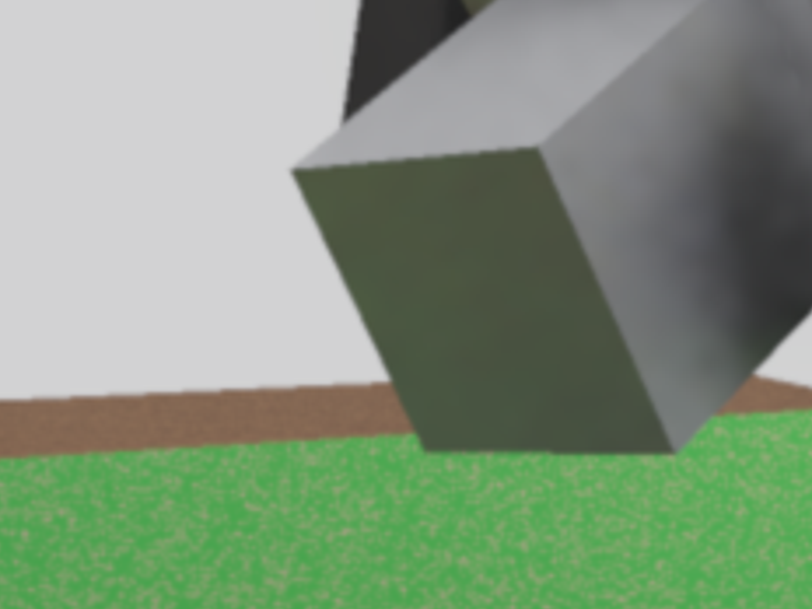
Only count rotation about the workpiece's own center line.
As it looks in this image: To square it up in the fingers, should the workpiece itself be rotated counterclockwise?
no
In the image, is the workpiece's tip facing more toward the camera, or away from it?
toward
